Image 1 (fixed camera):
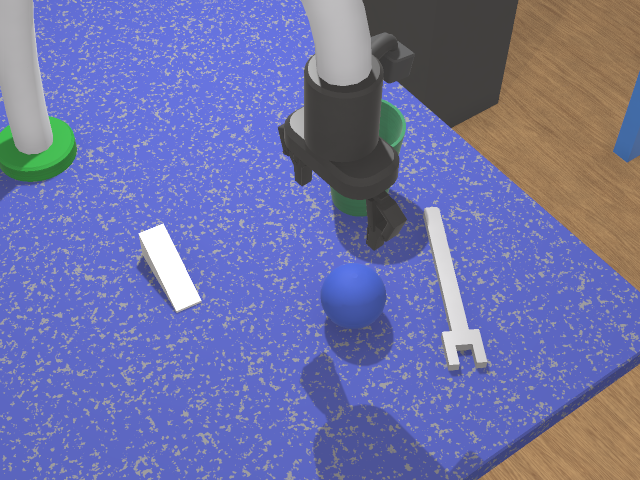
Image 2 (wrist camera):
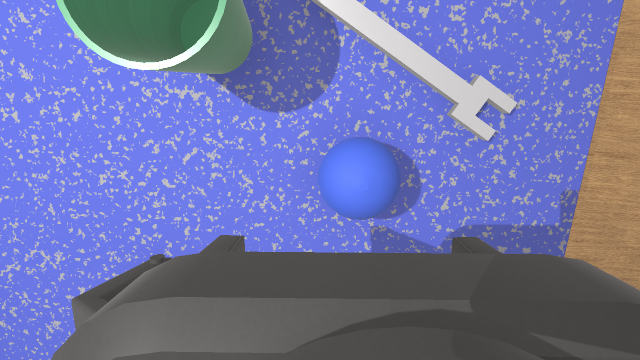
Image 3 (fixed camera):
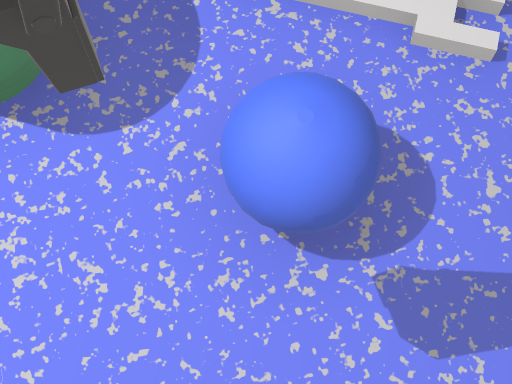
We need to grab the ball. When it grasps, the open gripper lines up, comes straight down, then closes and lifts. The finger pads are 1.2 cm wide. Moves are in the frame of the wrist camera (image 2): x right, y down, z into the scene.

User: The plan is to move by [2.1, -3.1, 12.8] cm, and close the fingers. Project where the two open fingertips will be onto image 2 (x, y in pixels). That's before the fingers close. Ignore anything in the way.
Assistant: [306, 177] and [412, 178]

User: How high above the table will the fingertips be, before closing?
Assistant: 1.7 cm

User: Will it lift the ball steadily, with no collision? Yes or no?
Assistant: Yes

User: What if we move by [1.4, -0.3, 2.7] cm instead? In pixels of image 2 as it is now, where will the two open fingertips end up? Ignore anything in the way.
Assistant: [285, 230] and [457, 231]

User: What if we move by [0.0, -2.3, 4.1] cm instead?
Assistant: [262, 191] and [420, 192]

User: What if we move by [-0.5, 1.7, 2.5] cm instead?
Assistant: [247, 271] and [421, 273]

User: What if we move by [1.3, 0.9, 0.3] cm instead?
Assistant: [277, 266] and [479, 268]
